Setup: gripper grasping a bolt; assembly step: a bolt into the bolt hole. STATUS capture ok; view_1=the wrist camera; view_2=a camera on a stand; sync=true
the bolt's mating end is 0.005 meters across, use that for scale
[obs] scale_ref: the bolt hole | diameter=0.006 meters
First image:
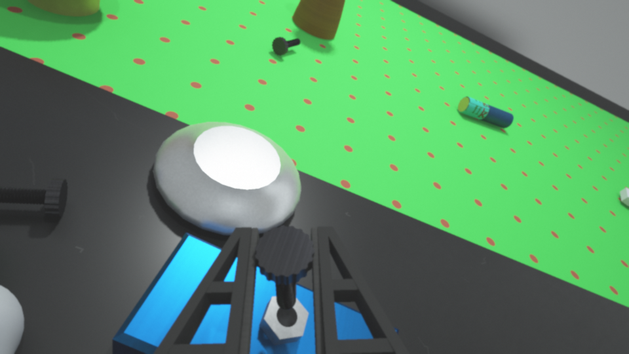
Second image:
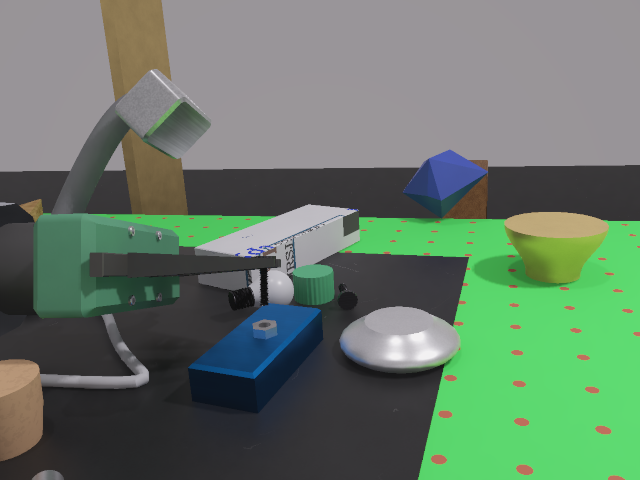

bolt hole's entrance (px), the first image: (287, 315)
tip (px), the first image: (286, 300)
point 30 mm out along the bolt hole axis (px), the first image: (333, 261)
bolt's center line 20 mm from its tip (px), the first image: (285, 258)
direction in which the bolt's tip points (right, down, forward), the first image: [-0.05, 0.70, 0.72]
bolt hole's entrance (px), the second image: (264, 324)
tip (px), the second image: (264, 305)
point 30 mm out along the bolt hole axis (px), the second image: (259, 265)
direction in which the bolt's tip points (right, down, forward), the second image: [0.02, 1.00, -0.05]
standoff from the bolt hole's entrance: 8.7 mm
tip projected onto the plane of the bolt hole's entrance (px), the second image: (265, 322)
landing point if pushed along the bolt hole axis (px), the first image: (275, 314)
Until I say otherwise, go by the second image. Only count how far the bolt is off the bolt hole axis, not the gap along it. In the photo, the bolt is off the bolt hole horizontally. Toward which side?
The right side
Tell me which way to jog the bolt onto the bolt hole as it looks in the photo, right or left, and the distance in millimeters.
Left, 0.8 millimeters
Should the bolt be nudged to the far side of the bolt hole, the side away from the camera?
No
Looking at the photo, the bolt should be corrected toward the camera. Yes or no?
Yes
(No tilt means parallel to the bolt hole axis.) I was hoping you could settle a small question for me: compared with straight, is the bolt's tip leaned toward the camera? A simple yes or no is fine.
Yes
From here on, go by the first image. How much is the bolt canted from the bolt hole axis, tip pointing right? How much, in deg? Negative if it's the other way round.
+20
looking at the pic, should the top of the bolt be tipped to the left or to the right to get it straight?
right
